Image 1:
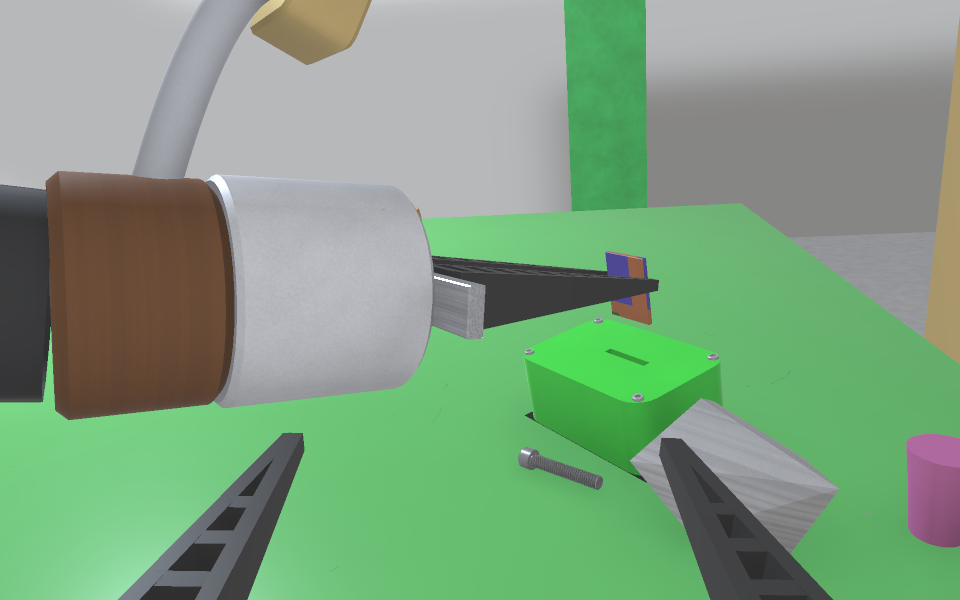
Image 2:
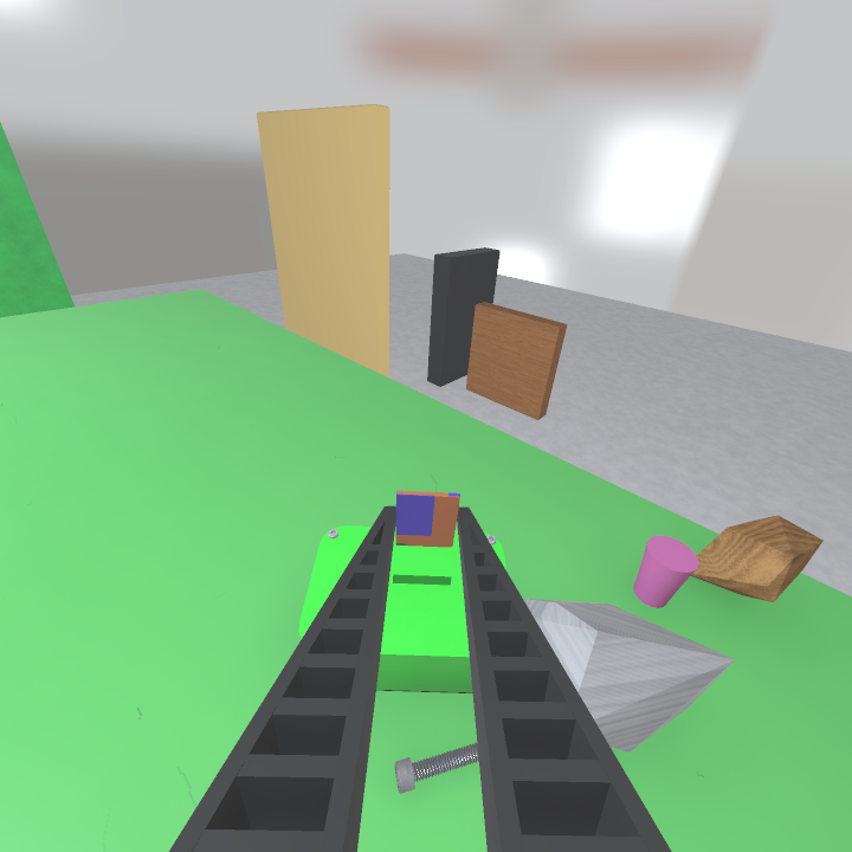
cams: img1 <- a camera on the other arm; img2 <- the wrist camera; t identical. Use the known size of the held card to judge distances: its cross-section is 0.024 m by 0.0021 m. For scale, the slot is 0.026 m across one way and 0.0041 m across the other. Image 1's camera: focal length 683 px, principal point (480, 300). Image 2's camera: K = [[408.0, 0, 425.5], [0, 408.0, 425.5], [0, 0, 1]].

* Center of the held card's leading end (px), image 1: (631, 318)
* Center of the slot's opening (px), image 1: (626, 356)
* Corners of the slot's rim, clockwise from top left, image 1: (604, 351), (610, 348), (649, 362), (643, 365)
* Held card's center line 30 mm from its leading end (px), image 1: (625, 258)
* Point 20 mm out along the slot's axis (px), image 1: (622, 318)
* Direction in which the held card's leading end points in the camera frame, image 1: [0.17, 0.93, 0.33]
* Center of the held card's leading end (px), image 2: (424, 544)
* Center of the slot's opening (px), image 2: (422, 579)
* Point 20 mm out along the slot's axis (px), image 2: (424, 553)
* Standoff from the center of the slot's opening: 17.6 mm
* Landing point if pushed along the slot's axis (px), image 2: (422, 567)
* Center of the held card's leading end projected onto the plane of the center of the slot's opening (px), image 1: (635, 352)

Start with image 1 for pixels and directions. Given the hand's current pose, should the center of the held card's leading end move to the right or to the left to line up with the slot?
Left

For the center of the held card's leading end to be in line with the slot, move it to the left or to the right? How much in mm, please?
Left, 4.3 mm

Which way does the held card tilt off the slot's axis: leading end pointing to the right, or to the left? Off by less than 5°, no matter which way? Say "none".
none

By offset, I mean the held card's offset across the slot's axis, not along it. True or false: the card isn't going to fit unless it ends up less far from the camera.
True

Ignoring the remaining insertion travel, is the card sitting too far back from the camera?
Yes.

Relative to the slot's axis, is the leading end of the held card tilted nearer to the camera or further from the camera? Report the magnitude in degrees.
0°

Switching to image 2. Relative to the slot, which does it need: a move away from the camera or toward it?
toward

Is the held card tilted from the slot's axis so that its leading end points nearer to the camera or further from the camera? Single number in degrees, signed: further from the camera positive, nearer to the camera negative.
0
